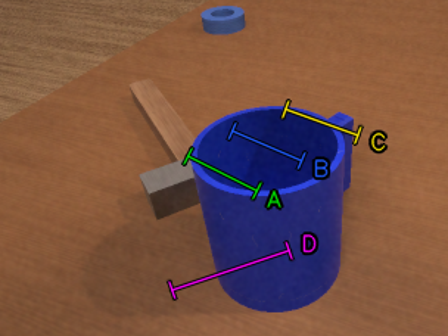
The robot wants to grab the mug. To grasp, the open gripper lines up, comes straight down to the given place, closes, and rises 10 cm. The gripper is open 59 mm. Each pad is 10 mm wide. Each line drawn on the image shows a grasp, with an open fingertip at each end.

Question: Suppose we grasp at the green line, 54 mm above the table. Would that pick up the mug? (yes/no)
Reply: yes
